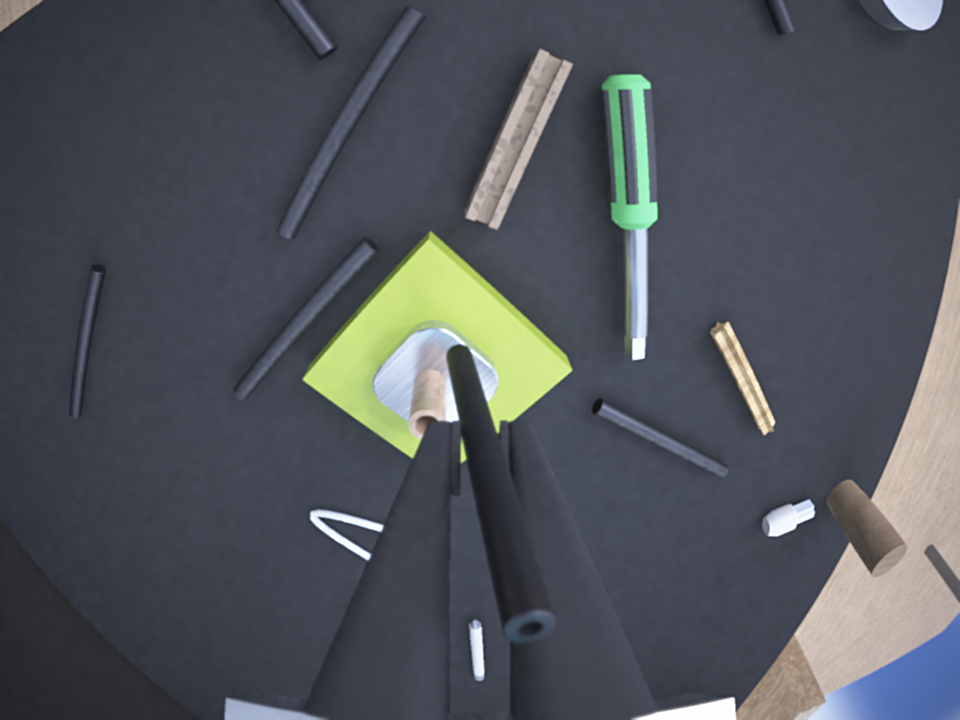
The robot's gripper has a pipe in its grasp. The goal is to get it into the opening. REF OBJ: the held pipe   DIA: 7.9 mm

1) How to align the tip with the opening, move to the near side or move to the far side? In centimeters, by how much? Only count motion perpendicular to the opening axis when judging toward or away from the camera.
far side, 2.9 cm
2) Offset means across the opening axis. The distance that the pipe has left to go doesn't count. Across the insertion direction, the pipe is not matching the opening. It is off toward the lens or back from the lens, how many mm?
Toward the lens, 29 mm.
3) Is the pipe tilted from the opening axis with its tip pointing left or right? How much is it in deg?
left, 5°
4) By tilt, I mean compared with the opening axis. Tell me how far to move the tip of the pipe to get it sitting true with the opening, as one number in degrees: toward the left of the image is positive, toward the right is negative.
-5°
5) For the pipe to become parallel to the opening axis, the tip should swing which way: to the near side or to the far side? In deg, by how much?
near side, 4°
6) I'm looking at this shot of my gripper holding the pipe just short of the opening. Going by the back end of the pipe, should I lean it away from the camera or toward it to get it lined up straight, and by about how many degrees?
Away from the camera, 4°
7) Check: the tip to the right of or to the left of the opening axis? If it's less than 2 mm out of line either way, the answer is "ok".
right
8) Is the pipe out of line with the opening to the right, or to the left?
right
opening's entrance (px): [427, 425]
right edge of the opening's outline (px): [440, 425]
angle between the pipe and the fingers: 31°
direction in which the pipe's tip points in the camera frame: [-0.14, -0.42, 0.89]
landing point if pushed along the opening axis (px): [458, 348]
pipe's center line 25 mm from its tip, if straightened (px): [460, 402]
